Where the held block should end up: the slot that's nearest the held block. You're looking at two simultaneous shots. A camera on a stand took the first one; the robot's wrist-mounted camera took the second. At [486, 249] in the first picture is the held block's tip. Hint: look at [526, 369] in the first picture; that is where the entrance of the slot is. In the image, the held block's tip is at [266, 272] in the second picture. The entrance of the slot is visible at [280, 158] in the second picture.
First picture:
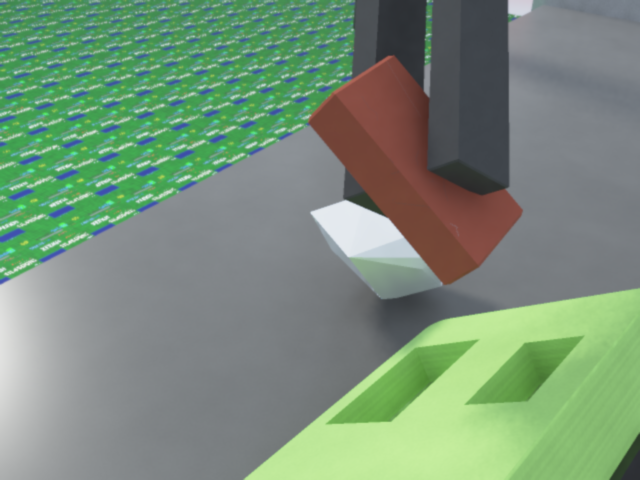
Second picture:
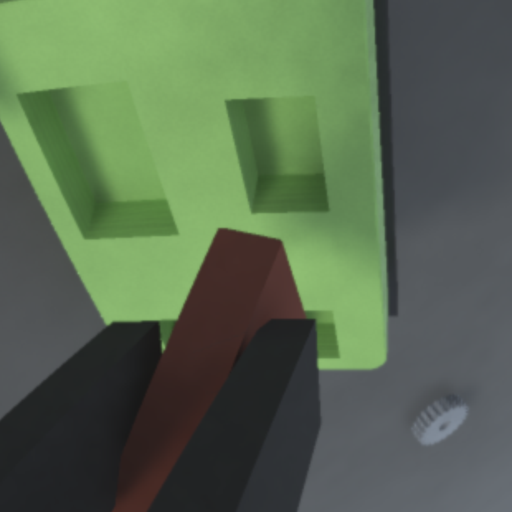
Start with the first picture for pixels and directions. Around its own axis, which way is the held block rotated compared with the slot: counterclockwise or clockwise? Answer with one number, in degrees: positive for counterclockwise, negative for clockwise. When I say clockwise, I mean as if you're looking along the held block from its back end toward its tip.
0.0

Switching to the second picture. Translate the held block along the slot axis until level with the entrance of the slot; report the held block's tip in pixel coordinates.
[285, 152]

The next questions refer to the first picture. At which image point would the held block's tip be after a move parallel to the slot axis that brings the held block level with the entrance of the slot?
[534, 365]

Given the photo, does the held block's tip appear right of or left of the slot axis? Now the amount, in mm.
right, 2.3 mm

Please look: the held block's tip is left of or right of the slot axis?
right

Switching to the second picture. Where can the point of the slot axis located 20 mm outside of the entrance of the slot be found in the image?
[269, 225]

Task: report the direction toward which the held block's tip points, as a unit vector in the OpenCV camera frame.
[0.27, -0.89, 0.37]

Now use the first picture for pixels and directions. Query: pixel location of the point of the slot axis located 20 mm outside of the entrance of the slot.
[498, 301]

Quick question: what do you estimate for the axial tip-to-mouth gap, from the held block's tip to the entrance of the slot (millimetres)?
33.8 mm

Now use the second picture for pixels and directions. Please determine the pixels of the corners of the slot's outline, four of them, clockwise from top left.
[224, 99], [314, 95], [329, 211], [251, 213]

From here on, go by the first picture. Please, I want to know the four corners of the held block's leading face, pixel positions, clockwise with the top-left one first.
[493, 233], [521, 215], [479, 267], [449, 284]

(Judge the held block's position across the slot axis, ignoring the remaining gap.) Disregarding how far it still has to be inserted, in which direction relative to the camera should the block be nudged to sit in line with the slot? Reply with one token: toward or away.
toward

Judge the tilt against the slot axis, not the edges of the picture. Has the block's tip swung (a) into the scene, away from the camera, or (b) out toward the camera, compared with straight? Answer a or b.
b

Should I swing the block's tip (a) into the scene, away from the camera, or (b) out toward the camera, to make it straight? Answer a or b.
a

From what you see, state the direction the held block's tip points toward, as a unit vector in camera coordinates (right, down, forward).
[0.64, 0.77, 0.01]

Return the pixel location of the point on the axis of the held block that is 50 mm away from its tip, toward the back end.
[362, 100]
